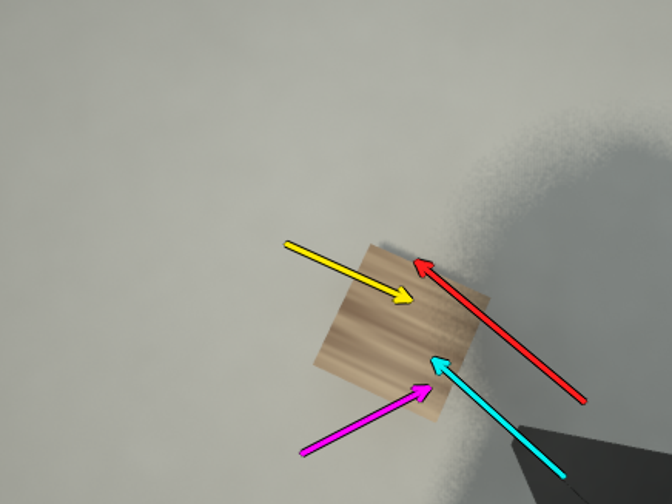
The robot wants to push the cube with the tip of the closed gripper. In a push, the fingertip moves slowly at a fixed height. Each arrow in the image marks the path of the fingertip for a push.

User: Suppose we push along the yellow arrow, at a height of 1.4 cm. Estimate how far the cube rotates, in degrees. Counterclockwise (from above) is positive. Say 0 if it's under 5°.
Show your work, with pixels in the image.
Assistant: The push goes from (286, 244) to (409, 299).
In the image, it goes mostly right.
The center of mass is at (404, 333).
The push's line passes above the center of mass.
Pushing right, above the center of mass, turns it clockwise.
Answer: -22
